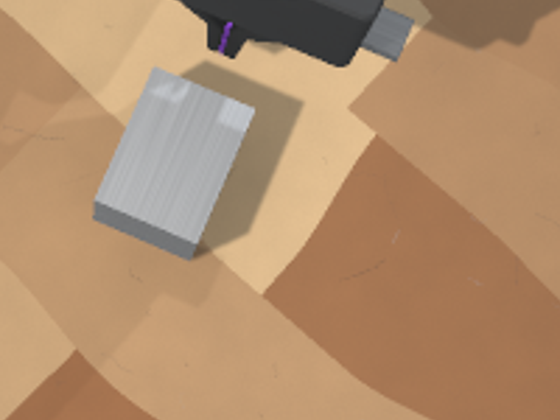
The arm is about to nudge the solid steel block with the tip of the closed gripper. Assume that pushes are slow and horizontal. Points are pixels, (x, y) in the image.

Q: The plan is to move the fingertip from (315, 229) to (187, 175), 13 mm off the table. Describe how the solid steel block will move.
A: It slides along with almost no turn.
